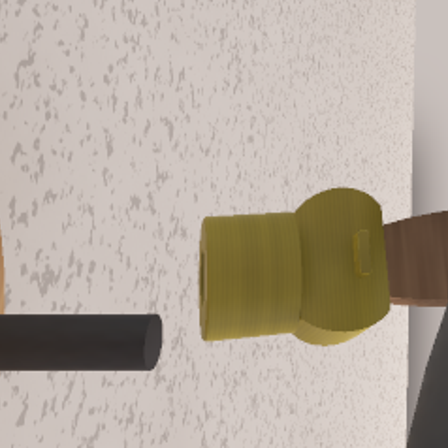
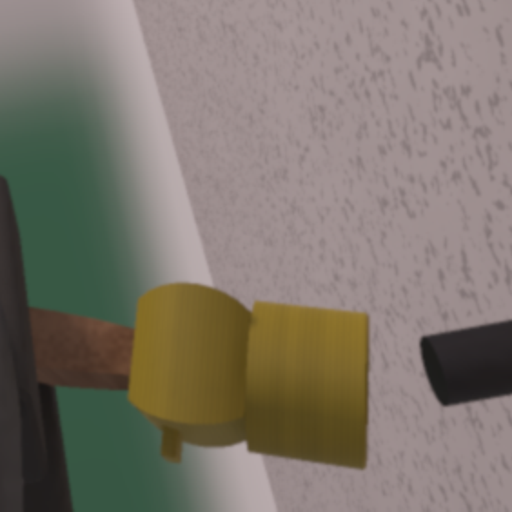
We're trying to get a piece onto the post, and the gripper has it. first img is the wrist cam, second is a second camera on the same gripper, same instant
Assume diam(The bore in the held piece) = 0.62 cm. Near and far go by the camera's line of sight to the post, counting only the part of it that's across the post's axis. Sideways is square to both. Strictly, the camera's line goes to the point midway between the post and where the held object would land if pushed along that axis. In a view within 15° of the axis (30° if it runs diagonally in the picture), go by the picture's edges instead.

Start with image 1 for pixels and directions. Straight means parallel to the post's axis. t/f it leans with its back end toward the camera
false
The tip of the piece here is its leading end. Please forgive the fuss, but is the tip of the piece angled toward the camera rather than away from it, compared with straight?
Yes
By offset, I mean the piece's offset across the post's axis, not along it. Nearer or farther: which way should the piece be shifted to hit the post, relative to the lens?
Nearer
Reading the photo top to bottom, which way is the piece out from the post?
Toward the top
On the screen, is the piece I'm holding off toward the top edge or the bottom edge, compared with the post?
top
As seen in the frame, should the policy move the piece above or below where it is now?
Below
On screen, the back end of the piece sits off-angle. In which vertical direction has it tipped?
Up
